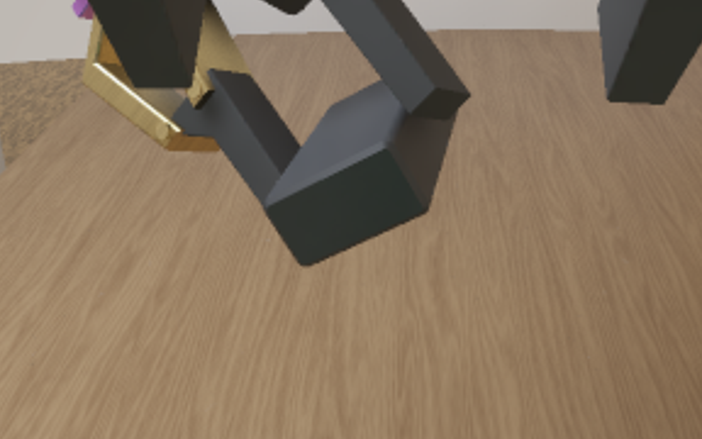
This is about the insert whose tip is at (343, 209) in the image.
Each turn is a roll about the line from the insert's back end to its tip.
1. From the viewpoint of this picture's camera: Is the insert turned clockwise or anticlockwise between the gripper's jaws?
Clockwise

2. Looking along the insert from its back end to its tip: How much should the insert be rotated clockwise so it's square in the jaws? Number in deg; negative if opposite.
19

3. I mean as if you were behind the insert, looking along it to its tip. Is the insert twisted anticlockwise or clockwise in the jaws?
Anticlockwise

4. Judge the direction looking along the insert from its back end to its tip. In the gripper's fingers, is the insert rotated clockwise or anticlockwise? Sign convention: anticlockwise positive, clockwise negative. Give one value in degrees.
19
